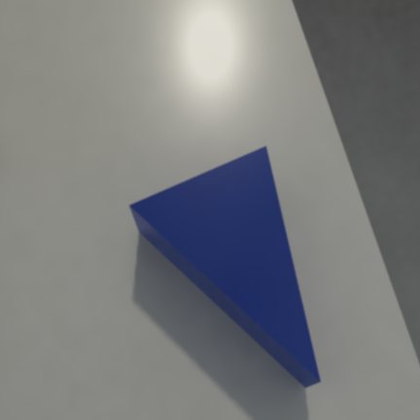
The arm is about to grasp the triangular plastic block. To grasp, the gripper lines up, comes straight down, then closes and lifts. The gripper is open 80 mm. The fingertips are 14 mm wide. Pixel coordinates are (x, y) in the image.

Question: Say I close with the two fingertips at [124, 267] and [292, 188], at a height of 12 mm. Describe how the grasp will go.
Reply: It's held firmly, and lifts cleanly.
